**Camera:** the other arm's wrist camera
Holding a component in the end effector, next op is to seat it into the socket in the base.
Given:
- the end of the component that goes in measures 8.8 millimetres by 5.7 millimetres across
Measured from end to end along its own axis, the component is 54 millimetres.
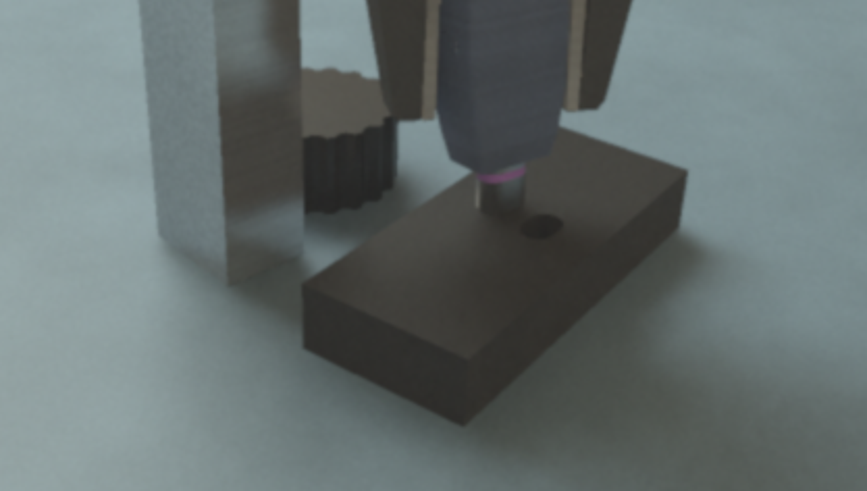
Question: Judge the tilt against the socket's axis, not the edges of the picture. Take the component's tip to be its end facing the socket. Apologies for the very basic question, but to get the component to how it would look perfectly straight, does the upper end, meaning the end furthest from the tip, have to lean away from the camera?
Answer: No
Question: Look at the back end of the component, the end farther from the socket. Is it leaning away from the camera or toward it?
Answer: Away
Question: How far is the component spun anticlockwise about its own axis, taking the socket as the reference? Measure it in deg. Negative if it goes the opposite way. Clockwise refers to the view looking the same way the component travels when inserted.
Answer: -20
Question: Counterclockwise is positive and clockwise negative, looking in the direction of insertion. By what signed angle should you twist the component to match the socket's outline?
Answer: +20°
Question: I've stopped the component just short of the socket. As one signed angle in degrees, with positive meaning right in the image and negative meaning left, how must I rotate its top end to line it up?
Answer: 5°
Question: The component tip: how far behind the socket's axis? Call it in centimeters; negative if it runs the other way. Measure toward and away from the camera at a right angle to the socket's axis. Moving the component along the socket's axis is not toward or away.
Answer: +0.5
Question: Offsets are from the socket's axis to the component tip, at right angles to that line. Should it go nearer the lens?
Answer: Yes
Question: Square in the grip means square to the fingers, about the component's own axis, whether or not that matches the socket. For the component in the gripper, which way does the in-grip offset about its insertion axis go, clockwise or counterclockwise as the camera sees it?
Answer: counterclockwise
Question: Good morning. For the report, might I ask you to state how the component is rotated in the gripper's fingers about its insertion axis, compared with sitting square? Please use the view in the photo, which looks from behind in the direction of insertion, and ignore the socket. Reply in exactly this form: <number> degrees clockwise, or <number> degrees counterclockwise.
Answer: 18 degrees counterclockwise
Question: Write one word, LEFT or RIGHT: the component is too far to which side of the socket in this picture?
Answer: LEFT
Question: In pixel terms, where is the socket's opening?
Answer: (541, 226)
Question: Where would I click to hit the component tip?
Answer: (501, 206)
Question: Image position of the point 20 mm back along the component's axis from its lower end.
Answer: (499, 97)
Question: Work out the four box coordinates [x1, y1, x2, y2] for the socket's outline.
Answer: [519, 214, 563, 239]
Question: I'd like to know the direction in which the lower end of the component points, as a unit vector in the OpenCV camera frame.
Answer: [0.01, 0.92, 0.39]
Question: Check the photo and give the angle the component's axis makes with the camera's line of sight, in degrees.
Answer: 66
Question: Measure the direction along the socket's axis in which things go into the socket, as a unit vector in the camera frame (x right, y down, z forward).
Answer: [-0.07, 0.87, 0.49]
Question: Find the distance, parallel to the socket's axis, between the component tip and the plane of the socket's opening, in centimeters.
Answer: 0.1 cm
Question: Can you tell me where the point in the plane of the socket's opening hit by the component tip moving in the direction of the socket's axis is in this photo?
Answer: (501, 209)
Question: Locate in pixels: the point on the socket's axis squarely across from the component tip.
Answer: (541, 223)
